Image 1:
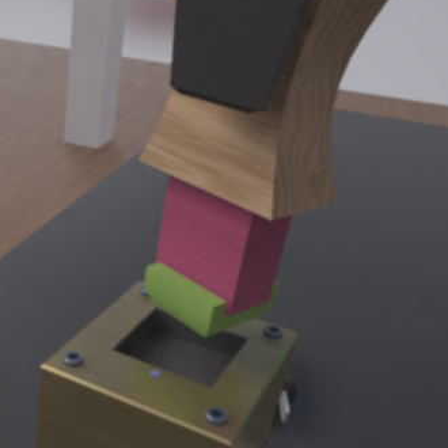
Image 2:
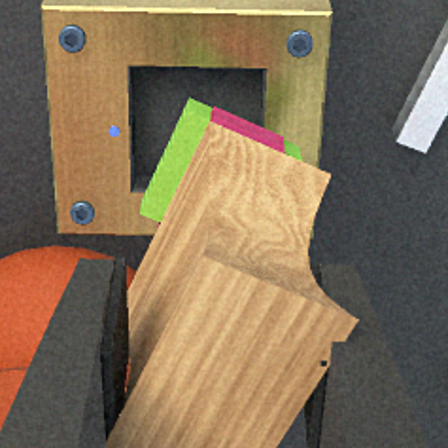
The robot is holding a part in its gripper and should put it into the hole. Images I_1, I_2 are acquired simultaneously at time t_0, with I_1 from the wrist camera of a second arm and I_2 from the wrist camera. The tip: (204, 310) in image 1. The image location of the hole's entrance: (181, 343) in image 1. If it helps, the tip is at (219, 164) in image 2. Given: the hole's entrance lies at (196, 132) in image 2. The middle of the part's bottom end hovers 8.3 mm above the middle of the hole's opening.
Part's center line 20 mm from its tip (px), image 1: (220, 234)
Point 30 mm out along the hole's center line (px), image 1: (204, 230)
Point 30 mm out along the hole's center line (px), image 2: (191, 204)
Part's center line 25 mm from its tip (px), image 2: (217, 228)
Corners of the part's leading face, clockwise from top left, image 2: (196, 105), (282, 143), (241, 219), (159, 184)
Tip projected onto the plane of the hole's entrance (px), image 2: (220, 146)
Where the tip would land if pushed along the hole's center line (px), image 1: (198, 339)
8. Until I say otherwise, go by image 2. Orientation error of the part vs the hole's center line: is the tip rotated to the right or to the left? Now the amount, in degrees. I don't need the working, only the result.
0°
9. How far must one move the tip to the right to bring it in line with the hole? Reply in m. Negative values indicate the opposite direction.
-0.0047
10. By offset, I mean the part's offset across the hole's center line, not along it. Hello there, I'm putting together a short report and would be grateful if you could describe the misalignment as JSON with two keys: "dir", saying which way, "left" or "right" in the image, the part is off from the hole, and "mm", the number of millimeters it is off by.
{"dir": "right", "mm": 4.7}
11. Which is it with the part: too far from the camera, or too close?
Too far from the camera, 2.5 mm.
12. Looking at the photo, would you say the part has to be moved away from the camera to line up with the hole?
No
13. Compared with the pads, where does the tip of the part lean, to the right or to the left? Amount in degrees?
0°
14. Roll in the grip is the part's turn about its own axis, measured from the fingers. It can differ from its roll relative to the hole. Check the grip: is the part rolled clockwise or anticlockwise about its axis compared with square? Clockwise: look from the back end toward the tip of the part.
Clockwise
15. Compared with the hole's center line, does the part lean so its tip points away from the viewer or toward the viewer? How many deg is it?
0°
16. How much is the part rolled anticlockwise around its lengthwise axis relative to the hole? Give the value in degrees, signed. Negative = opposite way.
-24
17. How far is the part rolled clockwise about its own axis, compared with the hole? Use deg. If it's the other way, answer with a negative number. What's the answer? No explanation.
+24
